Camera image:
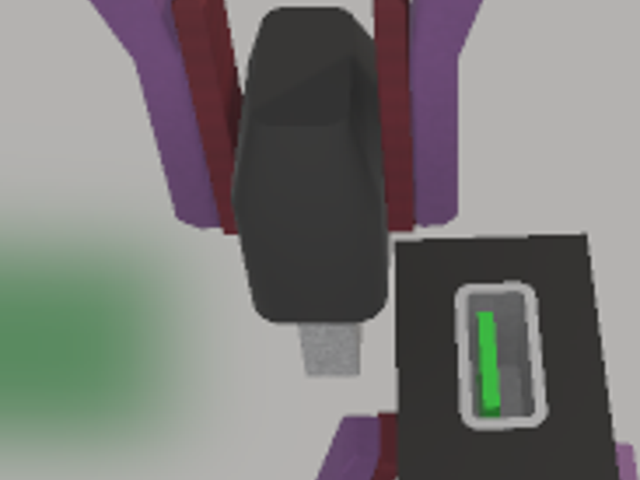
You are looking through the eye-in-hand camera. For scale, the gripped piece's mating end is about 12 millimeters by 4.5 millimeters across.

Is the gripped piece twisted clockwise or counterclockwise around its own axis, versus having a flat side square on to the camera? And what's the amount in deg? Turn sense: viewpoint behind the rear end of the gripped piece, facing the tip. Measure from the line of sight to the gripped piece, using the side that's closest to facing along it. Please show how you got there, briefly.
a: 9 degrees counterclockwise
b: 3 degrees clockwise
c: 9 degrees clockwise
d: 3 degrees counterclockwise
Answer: Across its tip, its midline runs from (310, 319) to (362, 318)
Square to the camera, that would run from (310, 322) to (362, 315)
So it's rolled about 9° clockwise
Final answer: c

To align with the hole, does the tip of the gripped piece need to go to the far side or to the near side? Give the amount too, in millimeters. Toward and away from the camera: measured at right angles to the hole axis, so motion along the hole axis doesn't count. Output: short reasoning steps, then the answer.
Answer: Tip at (336, 319), hole at (499, 353)
Gap along the axis ≈ 0.1 mm
Pushed straight in, it lands at (336, 320)
Its miss has a component of 40.3 px to the far side
Scale that way ≈ 9.74 px/mm
Offset = 40.3 / 9.74 = 4.1 mm
Final answer: Near side, 4.1 mm

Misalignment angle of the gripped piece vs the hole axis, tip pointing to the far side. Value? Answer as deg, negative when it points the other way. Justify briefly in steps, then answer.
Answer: Tip at (336, 319)
30 mm back along its center line: (304, 69)
If it were straight, that would be at (304, 69)
The difference has a component of 0.0 px to the far side
At about 10.33 px/mm, that's 0.0 / 10.33 = 0.0 mm
Its rear end leans asin(0.0 / 30) = 0° that way
Final answer: 0

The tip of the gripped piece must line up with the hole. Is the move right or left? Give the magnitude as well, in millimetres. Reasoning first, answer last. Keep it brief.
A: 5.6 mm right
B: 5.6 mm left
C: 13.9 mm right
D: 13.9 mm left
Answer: Tip at (336, 319), hole at (499, 353)
Gap along the axis ≈ 0.1 mm
Pushed straight in, it lands at (336, 320)
Its miss has a component of 161.5 px left
Scale that way ≈ 11.66 px/mm
Offset = 161.5 / 11.66 = 13.9 mm
Final answer: C
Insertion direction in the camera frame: [-0.01, 0.62, 0.78]
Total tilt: 0 degrees
